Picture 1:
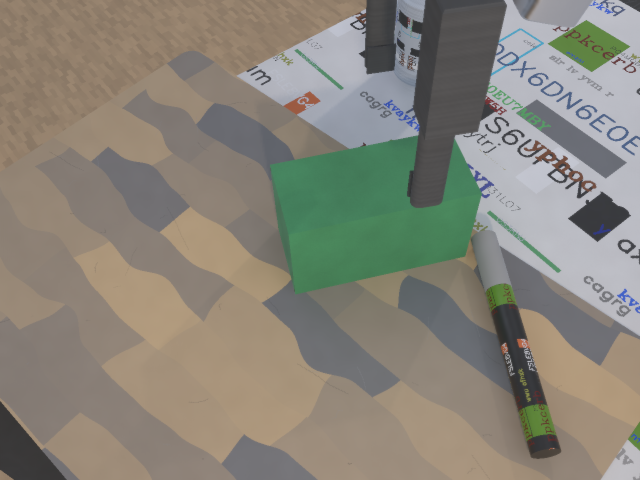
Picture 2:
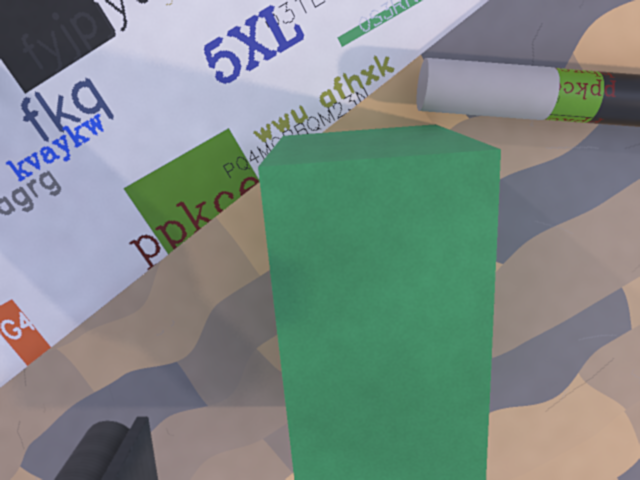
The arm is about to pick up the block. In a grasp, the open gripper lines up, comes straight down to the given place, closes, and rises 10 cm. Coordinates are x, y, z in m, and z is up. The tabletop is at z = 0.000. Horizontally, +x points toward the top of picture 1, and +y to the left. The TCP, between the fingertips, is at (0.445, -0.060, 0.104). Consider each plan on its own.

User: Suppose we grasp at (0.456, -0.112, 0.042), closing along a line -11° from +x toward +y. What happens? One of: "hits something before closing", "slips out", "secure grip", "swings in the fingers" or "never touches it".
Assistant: slips out

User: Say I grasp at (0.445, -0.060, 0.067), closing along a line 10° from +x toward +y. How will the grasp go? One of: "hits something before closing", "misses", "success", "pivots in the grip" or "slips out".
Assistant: misses

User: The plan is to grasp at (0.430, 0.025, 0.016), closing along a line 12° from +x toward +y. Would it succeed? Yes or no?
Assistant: No
